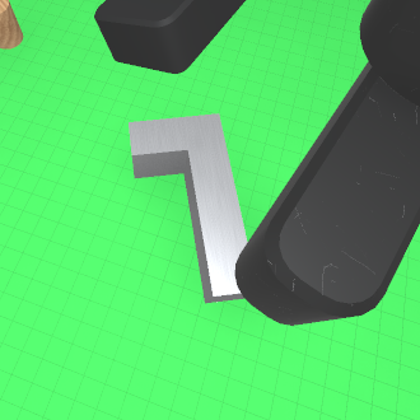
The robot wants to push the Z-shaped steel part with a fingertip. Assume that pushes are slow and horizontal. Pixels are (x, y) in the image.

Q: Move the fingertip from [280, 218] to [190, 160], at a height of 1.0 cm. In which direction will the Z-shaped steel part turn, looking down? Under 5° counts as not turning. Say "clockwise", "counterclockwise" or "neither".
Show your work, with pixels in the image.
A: In the image, it goes mostly left.
The center of mass is at [212, 205]. Projected to the push's height, it's at [210, 209].
The push's line passes above the center of mass.
Pushing left, above the center of mass, turns it counterclockwise.
Answer: counterclockwise
